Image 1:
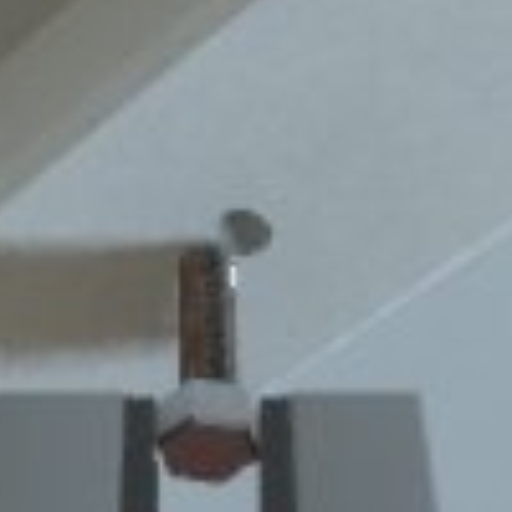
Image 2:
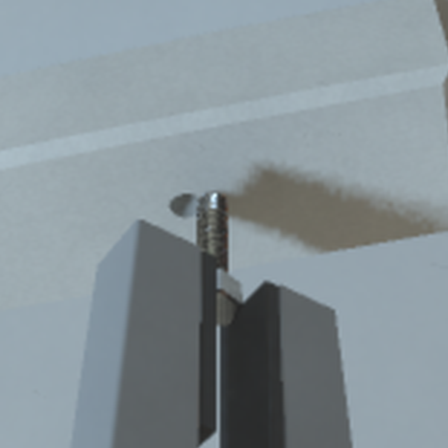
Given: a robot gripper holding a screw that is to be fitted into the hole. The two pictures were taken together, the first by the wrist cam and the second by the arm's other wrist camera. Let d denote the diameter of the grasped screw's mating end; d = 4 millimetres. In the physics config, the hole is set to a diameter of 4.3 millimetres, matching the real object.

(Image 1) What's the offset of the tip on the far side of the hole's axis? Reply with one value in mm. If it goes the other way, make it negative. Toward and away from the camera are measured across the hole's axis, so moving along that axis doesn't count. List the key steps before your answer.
Image 1: tip at (208, 260), hole at (241, 233)
Image 2: tip at (212, 201), hole at (186, 205)
Let g be the gap along the axis, d the offset away from image 1's camera, and s the offset to the right in image 1
s ≈ -2.2 mm
In image 1 it looks 2.1 mm out along the axis: 0.66 g + 0.75 d + 0.01 s = 2.1
In image 2 it looks -0.4 mm out along the axis: 0.7 g - 0.57 d - 0.43 s = -0.4
Solving: g = 0.2 mm, d = 2.6 mm
Answer: 2.6
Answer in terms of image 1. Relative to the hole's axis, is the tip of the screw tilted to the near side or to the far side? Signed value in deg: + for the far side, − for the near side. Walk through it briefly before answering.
If it were straight, the screw would be seen about 42° from end-on
It's seen about 42° from end-on
Its tail end leans 42 - 42 = 0°
Answer: 0
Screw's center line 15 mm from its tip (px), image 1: (208, 413)
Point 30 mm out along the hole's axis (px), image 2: (193, 395)
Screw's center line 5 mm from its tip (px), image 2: (212, 229)
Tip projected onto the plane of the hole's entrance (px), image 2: (212, 200)
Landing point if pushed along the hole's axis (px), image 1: (208, 258)
